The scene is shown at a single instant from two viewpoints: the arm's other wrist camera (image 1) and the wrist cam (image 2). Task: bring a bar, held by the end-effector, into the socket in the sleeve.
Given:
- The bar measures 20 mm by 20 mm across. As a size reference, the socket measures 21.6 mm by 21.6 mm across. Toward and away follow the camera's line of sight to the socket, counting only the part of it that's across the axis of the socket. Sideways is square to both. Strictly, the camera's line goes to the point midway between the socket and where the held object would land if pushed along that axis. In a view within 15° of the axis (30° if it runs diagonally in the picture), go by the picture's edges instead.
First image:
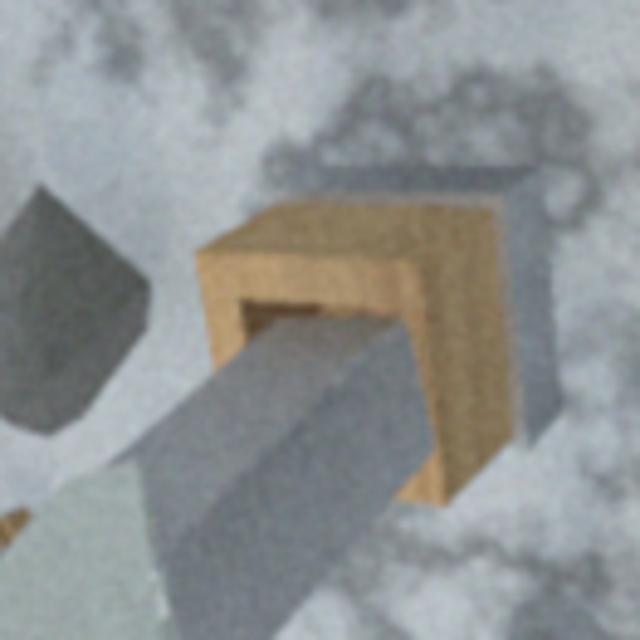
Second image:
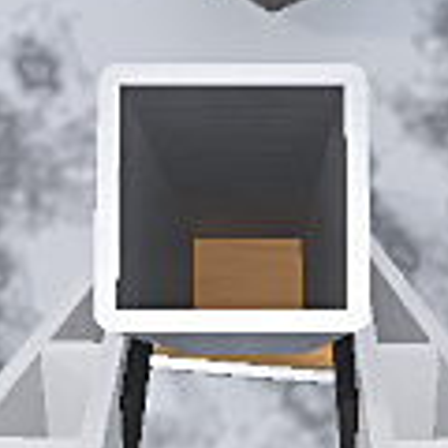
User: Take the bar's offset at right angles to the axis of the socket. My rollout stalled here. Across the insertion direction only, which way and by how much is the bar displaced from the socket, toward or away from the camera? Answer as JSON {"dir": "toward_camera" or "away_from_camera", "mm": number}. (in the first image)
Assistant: {"dir": "toward_camera", "mm": 5.5}

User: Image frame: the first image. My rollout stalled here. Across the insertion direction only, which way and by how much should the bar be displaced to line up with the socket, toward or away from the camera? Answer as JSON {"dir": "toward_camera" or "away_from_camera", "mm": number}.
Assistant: {"dir": "away_from_camera", "mm": 5.5}

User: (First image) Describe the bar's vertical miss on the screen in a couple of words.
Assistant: Too far down

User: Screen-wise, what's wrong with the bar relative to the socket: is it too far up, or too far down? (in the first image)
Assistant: It's too far down on the screen.

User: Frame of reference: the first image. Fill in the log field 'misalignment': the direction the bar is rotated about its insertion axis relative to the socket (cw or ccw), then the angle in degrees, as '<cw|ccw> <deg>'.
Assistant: ccw 5

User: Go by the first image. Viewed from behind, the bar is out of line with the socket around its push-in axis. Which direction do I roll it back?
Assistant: Clockwise

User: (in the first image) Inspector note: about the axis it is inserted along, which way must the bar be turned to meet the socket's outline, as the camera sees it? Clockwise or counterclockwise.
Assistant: clockwise

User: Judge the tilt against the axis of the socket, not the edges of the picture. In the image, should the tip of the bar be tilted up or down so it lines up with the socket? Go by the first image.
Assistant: down
